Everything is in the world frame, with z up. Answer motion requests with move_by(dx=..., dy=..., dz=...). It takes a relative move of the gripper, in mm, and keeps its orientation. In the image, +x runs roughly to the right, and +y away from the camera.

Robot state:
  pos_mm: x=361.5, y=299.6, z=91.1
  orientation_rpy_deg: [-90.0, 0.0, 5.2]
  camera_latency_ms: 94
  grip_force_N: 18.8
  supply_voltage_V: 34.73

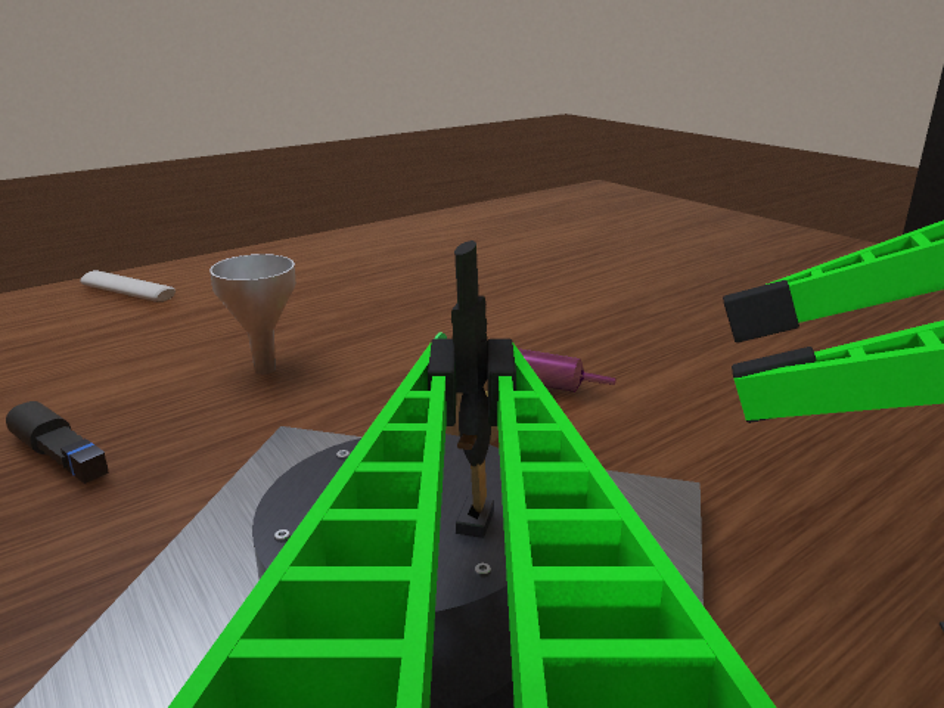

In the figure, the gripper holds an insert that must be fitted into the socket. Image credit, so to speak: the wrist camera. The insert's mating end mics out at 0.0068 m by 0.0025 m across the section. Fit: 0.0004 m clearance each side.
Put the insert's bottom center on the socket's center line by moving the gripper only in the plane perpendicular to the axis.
move_by(dx=-1.2, dy=-0.7, dz=0.0)
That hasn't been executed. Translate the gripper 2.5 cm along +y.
move_by(dx=0.0, dy=25.0, dz=0.0)
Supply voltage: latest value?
34.73 V
